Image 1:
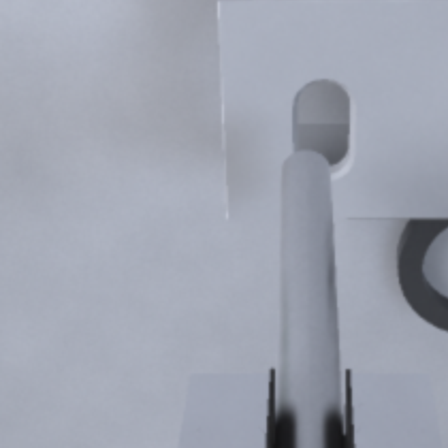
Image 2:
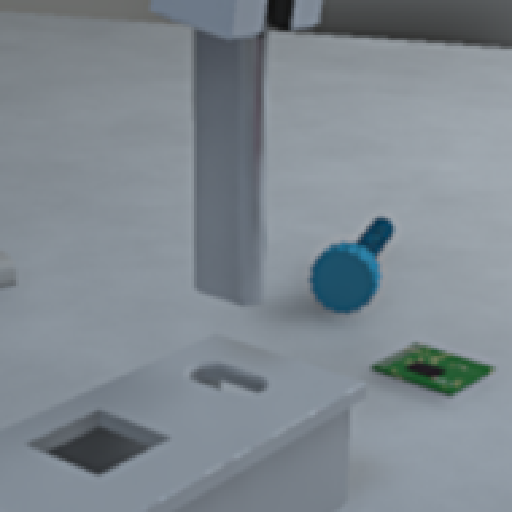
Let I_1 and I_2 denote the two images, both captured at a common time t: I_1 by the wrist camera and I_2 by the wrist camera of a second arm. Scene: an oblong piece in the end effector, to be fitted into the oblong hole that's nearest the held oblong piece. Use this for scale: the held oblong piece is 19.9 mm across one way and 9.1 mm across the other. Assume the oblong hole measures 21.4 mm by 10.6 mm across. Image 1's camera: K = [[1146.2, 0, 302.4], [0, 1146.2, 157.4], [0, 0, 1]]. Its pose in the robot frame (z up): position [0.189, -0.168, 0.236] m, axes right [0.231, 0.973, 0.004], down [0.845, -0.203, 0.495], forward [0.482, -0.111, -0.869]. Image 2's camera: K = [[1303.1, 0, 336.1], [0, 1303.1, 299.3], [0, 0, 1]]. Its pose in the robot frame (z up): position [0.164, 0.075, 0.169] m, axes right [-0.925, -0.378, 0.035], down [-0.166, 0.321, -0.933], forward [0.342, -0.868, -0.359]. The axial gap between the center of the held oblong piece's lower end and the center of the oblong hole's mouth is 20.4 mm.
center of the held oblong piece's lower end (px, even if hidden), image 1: (305, 194)
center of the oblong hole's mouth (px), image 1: (324, 131)
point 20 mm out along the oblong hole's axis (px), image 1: (326, 183)
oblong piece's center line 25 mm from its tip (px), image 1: (306, 272)
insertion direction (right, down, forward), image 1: [0.00, -0.49, 0.87]
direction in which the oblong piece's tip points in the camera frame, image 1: [0.00, -0.49, 0.87]
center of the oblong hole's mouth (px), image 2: (226, 378)
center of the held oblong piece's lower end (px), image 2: (229, 295)
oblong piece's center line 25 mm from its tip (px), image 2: (230, 197)
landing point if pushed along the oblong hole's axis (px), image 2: (229, 370)
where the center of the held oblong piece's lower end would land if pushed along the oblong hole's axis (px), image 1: (305, 141)
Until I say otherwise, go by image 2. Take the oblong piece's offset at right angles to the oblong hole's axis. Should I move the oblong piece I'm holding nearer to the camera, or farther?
I should move it nearer.
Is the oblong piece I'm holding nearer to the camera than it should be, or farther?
It's farther than it should be.
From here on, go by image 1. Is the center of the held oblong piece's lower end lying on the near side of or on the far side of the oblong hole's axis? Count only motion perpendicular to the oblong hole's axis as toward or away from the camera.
far side
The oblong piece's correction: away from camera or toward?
Toward the camera.
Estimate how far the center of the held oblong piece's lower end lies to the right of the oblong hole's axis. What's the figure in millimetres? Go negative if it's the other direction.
-3.9
